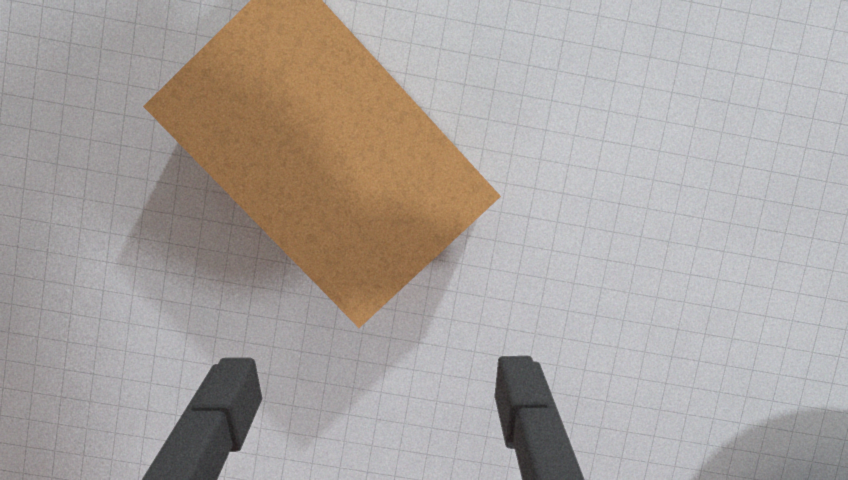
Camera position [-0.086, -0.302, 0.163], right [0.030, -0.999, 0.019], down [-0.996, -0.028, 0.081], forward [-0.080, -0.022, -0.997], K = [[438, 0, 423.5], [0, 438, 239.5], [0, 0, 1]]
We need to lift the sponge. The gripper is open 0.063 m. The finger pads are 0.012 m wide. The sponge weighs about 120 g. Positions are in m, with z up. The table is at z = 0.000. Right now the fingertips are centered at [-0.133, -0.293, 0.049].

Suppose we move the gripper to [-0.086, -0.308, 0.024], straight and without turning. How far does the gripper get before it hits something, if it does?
About 0.045 m

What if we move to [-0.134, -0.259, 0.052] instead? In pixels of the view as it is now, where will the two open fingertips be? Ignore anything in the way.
[124, 384] and [369, 382]

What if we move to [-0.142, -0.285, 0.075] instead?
[173, 471] and [476, 468]
